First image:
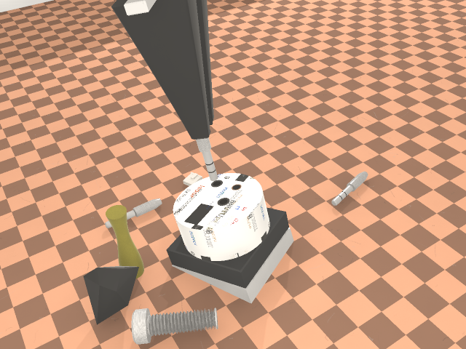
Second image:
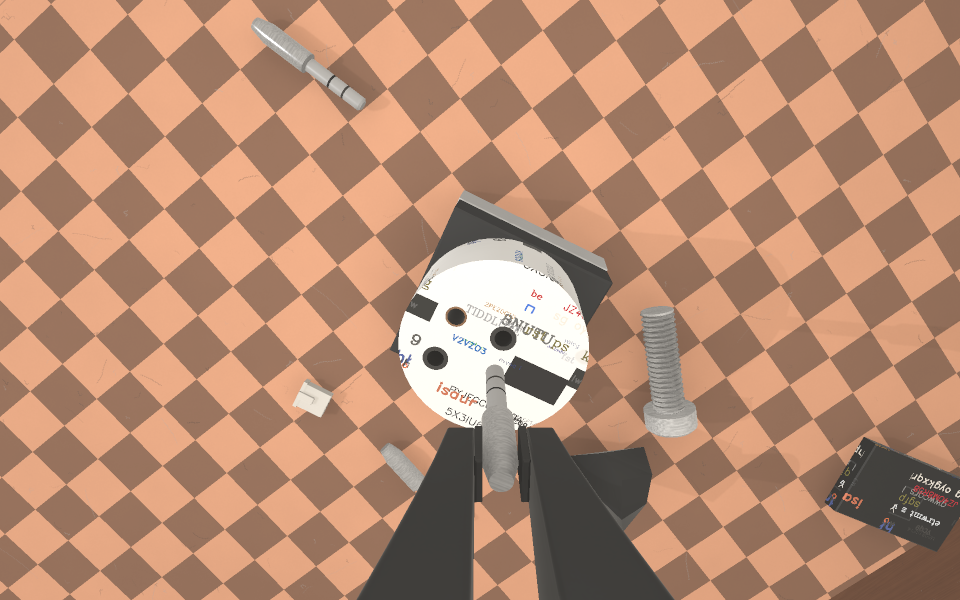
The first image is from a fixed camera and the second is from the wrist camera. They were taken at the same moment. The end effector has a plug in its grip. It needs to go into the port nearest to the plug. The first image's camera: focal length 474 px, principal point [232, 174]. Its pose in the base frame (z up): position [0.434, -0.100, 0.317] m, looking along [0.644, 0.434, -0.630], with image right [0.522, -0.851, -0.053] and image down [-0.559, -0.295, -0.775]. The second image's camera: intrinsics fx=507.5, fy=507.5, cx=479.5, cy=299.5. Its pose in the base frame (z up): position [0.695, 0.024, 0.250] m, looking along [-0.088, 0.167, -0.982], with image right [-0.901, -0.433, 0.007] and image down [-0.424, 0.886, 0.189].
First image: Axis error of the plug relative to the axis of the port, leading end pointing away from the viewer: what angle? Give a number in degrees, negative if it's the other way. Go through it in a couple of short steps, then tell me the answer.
Leading end at [214, 179]
30 mm back along its center line: [205, 148]
If it were straight, that would be at [204, 147]
The difference has a component of 1.5 px toward the viewer
At about 0.63 px/mm, that's 1.5 / 0.63 = 2.4 mm
Its tail end leans asin(2.4 / 30) = 5° that way, so its leading end points away from the viewer
=> 5
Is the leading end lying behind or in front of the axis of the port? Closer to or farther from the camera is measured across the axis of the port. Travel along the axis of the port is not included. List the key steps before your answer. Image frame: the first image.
The first image: leading end at [214, 179], port at [223, 201]
The second image: leading end at [494, 371], port at [503, 338]
Let g be the gap along the axis, d the offset away from the first image's camera, and s the offset to the right in the first image
s ≈ -2.0 mm
In the first image it looks 18.9 mm out along the axis: 0.82 g + 0.58 d = 18.9
In the second image it looks -2.1 mm across the axis (right is positive): -0.94 d - 0.35 s = -2.1
Solving: g = 20.9 mm, d = 3.0 mm
=> Behind
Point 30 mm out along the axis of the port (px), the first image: [214, 171]
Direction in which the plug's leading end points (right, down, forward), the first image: [0.20, 0.77, 0.60]
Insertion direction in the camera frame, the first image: [0.22, 0.82, 0.53]
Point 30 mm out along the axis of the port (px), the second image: [500, 377]
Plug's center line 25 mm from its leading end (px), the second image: [497, 409]
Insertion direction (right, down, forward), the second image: [0.08, -0.36, 0.93]
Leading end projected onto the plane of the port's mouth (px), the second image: [497, 345]
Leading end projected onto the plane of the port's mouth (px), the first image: [220, 200]
